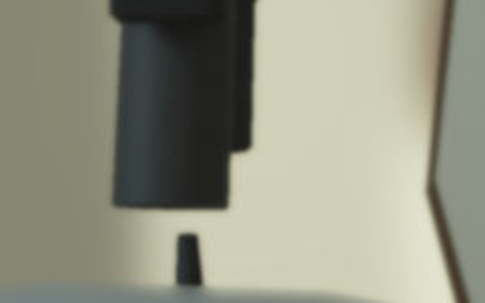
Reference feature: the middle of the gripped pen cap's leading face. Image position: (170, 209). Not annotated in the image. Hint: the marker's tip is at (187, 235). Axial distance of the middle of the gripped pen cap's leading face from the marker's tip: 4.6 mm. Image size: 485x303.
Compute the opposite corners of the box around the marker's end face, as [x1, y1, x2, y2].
[176, 232, 198, 239]
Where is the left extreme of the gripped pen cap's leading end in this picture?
(111, 207)
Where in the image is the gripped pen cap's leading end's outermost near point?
(171, 206)
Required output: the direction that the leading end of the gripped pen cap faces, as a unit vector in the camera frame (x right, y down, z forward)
[-0.03, 0.98, -0.19]
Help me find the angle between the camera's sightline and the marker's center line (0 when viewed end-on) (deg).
71°
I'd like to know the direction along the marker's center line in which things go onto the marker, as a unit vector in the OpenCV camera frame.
[0.03, 0.99, 0.14]
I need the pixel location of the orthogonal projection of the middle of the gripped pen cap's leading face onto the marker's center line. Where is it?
(186, 192)
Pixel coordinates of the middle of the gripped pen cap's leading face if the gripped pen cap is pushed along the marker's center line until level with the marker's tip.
(172, 254)
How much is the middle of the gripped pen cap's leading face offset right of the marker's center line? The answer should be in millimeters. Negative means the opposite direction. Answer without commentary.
-1.6
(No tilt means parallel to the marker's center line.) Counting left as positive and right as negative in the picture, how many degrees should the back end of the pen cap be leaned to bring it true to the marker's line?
4°
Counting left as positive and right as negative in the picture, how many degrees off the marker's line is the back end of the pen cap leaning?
-4°
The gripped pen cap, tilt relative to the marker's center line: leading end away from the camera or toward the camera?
toward
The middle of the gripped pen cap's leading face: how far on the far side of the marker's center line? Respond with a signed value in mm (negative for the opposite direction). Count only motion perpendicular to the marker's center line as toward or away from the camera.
-5.5
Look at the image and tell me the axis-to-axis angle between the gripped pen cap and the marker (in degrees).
19°
